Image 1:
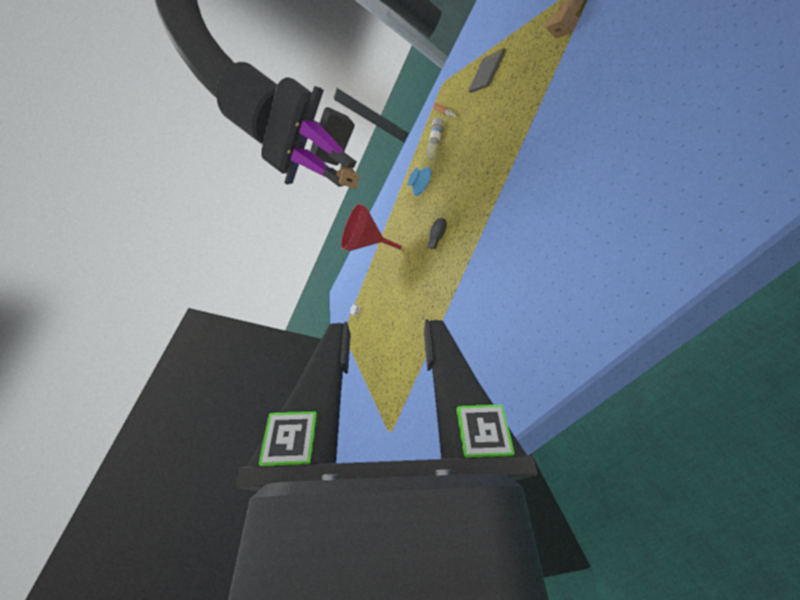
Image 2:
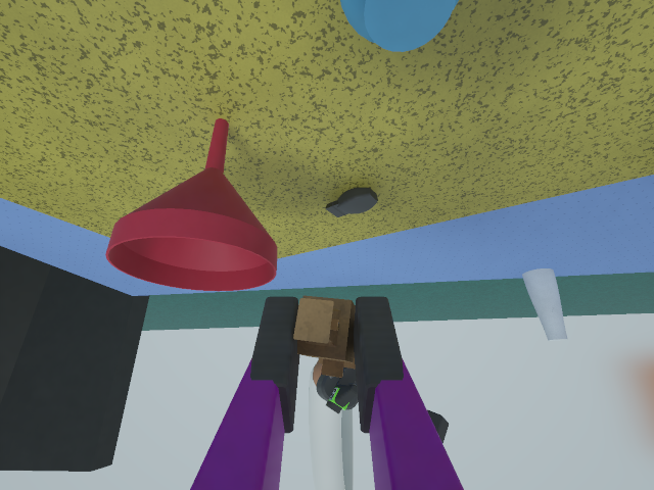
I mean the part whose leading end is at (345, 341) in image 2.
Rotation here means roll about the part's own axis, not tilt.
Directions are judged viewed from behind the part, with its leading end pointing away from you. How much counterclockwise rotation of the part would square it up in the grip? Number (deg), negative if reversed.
+8
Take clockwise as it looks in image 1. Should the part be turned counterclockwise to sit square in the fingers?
No
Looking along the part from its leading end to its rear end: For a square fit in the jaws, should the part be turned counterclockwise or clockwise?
Clockwise
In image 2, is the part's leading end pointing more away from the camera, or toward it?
Away
